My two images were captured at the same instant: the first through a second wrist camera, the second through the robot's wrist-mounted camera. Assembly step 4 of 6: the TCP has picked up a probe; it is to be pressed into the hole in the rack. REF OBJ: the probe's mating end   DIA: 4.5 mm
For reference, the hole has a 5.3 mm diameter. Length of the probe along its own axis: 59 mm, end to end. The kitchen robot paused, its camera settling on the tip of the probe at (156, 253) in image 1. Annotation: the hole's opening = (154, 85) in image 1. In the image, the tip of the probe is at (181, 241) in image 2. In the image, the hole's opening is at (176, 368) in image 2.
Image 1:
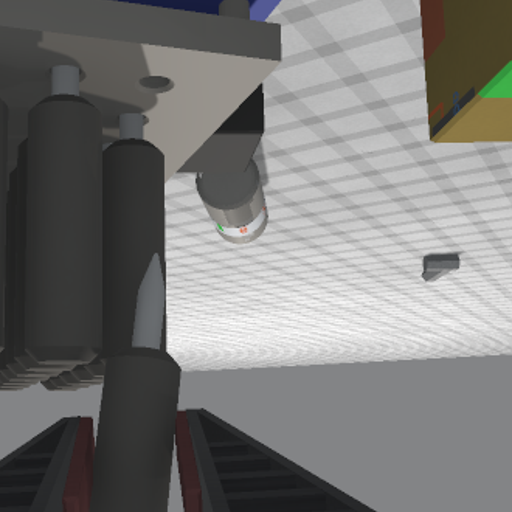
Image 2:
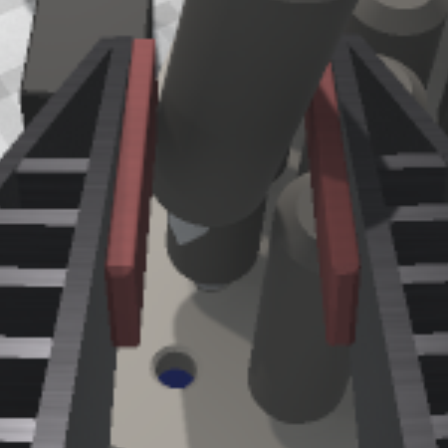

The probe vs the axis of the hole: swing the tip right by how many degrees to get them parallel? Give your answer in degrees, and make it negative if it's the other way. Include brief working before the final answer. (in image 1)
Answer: Tip at (156, 253)
30 mm back along its center line: (135, 433)
If it were straight, that would be at (158, 436)
The difference has a component of 22.2 px left
At about 6.33 px/mm, that's 22.2 / 6.33 = 3.5 mm
Its rear end leans asin(3.5 / 30) = 7° that way, so its tip points right
Final answer: -7
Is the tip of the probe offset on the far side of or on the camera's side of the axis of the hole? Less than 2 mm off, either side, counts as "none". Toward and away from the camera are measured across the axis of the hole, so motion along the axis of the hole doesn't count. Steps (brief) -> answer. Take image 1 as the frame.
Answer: Image 1: tip at (156, 253), hole at (154, 85)
Image 2: tip at (181, 241), hole at (176, 368)
Let g be the gap along the axis, d the offset away from image 1's camera, and s the offset to the right in image 1
s ≈ -0.1 mm
In image 1 it looks 27.0 mm out along the axis: 0.9 g + 0.43 d = 27.0
In image 2 it looks 13.9 mm out along the axis: 0.4 g + 0.92 d - 0.02 s = 13.9
Solving: g = 28.8 mm, d = 2.6 mm
Final answer: far side
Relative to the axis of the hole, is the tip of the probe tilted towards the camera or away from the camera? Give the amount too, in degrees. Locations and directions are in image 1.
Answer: away, 8°
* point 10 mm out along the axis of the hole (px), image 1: (155, 141)
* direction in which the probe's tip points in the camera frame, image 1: [0.11, -0.95, 0.28]
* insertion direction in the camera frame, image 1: [-0.01, -0.99, 0.15]
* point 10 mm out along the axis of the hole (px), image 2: (177, 335)
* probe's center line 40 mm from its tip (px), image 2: (248, 57)
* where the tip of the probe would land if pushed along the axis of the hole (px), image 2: (177, 349)
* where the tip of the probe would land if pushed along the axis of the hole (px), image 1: (154, 91)
